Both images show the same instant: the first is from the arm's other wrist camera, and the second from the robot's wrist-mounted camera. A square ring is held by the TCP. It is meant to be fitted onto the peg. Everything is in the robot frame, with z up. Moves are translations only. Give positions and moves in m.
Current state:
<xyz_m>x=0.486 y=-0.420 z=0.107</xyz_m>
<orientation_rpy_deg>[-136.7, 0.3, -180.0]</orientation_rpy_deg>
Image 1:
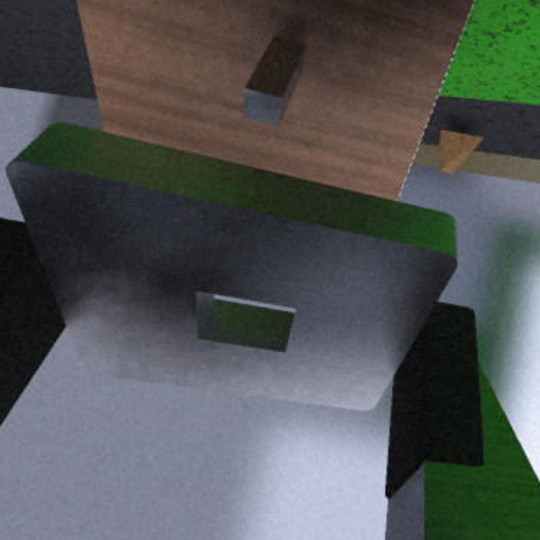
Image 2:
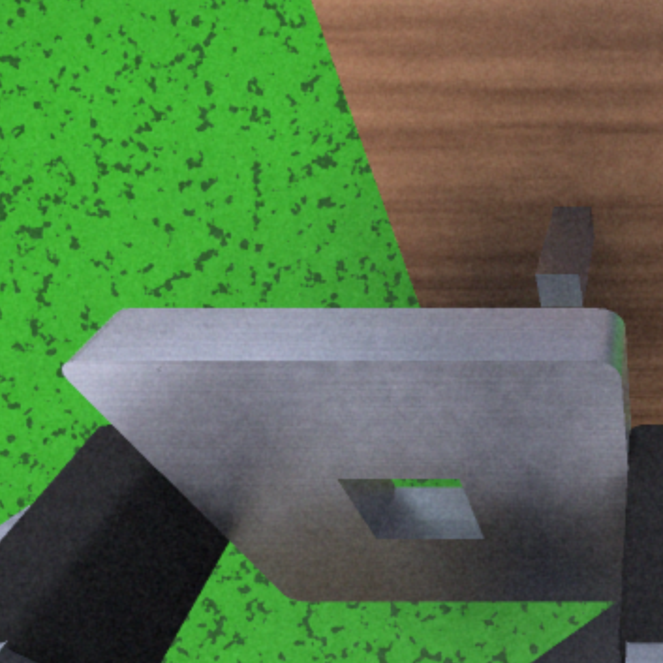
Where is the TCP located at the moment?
x=0.486 y=-0.420 z=0.107

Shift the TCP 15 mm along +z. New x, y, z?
x=0.486 y=-0.420 z=0.122
